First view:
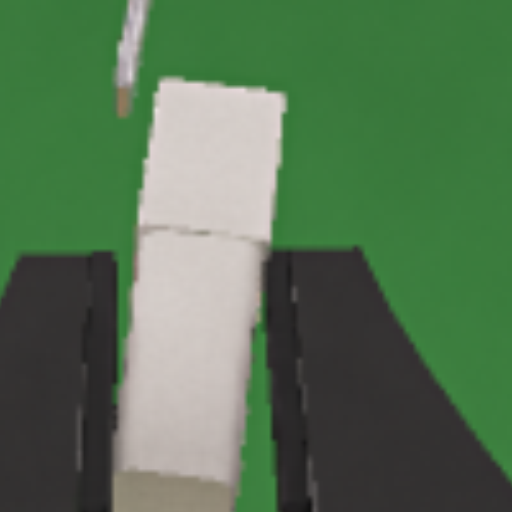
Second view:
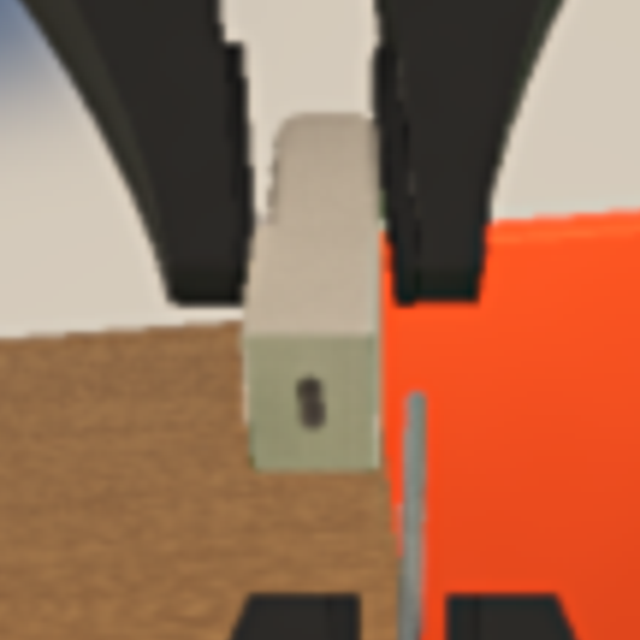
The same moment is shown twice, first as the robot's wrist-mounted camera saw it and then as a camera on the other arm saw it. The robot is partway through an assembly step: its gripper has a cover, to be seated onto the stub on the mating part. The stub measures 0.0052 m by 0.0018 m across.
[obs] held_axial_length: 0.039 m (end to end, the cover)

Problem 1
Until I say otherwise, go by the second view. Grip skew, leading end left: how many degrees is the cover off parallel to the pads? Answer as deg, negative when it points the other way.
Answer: 7
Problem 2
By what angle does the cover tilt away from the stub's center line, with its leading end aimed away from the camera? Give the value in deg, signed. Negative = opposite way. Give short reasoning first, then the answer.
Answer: Leading end at (311, 404)
30 mm back along its center line: (326, 220)
If it were straight, that would be at (329, 230)
The difference has a component of 10.1 px towards the camera
At about 9.39 px/mm, that's 10.1 / 9.39 = 1.1 mm
Its tail end leans asin(1.1 / 30) = 2° that way, so its leading end points away from the camera
Answer: 2
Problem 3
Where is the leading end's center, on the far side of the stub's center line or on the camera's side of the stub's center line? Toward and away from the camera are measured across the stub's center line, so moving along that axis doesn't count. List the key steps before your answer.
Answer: The second view: leading end at (311, 404), stub at (416, 414)
The first view: leading end at (215, 137), stub at (121, 102)
Let g be the gap along the axis, d the offset away from the second view's camera, and s the offset to the right in the second view
s ≈ -8.9 mm
In the second view it looks 0.6 mm out along the axis: 0.55 g - 0.83 d - 0.04 s = 0.6
In the first view it looks 1.7 mm out along the axis: 0.77 g + 0.63 d + 0.11 s = 1.7
Solving: g = 2.4 mm, d = 1.3 mm
Answer: Far side
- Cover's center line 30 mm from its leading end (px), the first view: (181, 412)
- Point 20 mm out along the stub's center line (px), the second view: (420, 292)
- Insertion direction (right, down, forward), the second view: [-0.02, 0.65, -0.76]
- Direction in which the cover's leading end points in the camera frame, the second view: [-0.02, 0.68, -0.73]
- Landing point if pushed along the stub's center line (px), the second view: (309, 419)
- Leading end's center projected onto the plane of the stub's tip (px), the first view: (218, 117)
